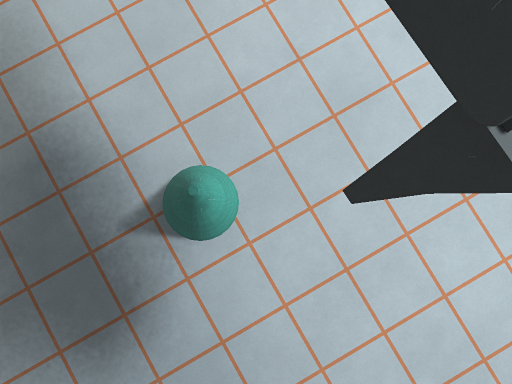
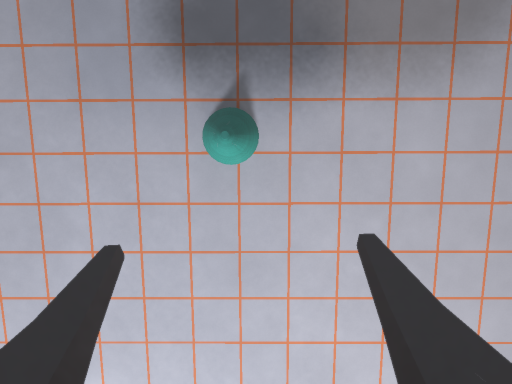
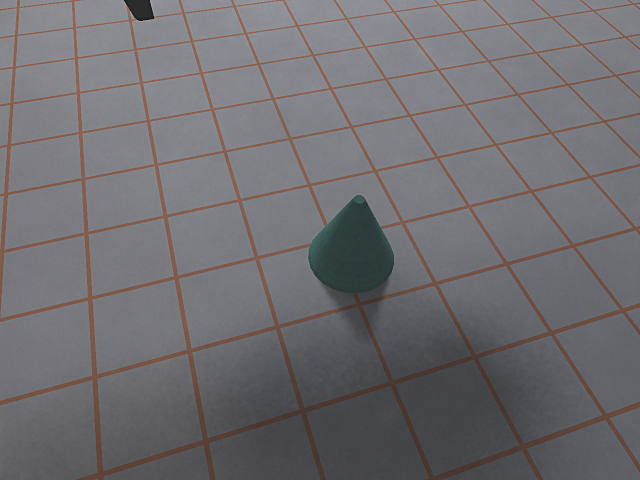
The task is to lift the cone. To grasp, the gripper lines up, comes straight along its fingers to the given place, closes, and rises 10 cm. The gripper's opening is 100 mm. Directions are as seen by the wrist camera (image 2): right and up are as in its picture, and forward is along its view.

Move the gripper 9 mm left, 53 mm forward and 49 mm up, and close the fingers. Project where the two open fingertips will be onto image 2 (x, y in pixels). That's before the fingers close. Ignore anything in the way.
(144, 151) and (314, 142)

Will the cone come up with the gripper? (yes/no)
no

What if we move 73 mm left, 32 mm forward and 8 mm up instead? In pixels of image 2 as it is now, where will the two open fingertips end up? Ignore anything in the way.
(8, 223) and (198, 214)

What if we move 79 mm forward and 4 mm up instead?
(171, 223) and (320, 216)

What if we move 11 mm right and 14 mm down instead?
(147, 282) and (382, 272)

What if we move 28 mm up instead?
(122, 185) and (357, 173)
